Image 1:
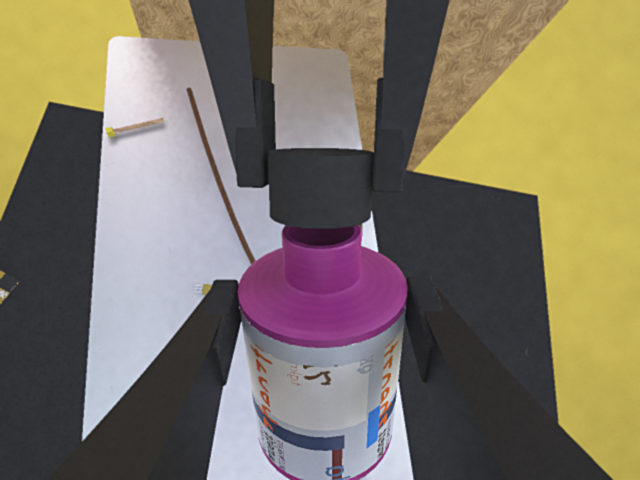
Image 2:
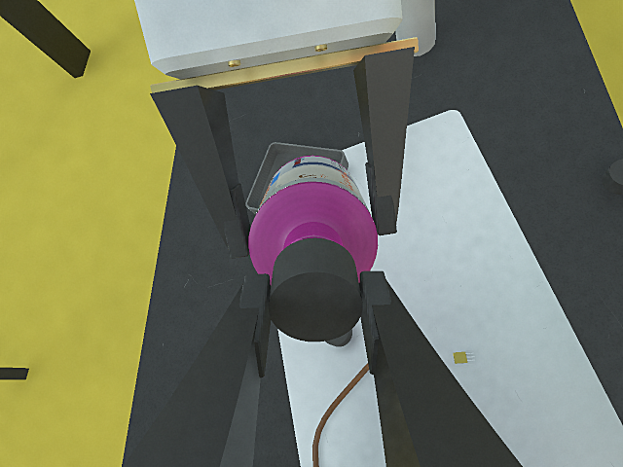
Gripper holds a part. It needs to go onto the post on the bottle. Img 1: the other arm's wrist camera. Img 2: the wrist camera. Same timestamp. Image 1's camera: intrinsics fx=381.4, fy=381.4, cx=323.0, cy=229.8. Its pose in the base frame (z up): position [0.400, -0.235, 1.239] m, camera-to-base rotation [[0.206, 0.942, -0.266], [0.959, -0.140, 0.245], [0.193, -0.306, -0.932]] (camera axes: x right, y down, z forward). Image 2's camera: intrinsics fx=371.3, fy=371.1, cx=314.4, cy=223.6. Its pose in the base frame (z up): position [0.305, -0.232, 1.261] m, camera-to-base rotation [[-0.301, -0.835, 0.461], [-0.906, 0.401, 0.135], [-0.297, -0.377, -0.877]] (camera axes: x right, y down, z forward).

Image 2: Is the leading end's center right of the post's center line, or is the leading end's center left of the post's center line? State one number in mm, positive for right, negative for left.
0.4
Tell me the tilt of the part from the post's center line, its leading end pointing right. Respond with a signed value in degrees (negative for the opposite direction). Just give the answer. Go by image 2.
0
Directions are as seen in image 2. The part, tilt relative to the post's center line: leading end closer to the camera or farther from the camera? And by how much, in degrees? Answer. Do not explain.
closer, 11 degrees
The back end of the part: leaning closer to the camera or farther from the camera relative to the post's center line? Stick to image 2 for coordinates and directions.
farther
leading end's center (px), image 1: (320, 215)
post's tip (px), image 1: (321, 229)
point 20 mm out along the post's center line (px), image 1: (320, 175)
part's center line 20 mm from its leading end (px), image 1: (320, 156)
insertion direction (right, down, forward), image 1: [0.01, 0.89, 0.46]
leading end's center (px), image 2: (314, 272)
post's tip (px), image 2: (313, 266)
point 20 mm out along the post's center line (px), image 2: (313, 289)
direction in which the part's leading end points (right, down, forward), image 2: [-0.02, -0.51, 0.86]
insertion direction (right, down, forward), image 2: [-0.01, -0.34, 0.94]
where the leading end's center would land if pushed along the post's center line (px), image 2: (314, 266)
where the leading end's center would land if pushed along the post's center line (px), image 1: (320, 229)
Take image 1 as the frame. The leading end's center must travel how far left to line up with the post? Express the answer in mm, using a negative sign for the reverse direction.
-0.4
